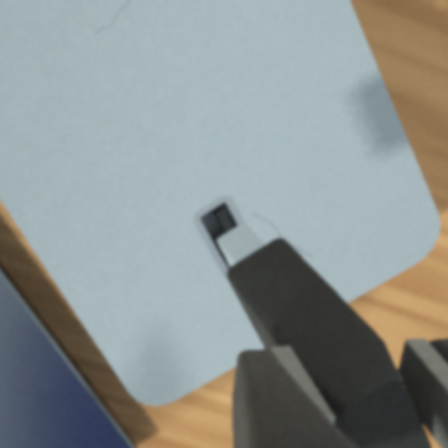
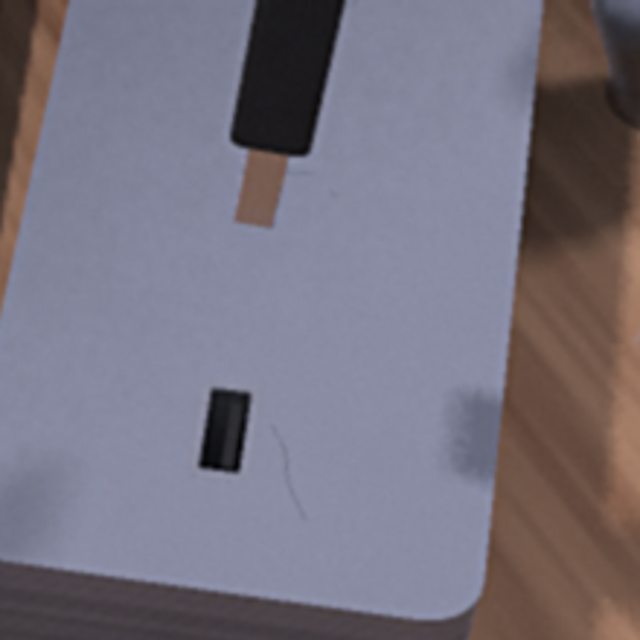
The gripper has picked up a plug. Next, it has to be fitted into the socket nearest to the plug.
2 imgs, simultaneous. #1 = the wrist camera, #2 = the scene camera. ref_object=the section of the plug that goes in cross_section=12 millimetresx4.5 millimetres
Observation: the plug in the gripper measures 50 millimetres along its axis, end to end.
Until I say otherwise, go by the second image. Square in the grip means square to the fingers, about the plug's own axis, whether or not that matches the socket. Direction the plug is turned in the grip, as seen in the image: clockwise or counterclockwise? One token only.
counterclockwise

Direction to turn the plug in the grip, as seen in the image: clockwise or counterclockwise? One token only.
clockwise

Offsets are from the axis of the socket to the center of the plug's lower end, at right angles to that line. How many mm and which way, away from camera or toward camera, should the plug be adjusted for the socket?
9.2 mm toward the camera.

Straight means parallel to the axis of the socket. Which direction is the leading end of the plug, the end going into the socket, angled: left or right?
left

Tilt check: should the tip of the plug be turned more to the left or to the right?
right

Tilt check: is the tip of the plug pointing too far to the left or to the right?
left
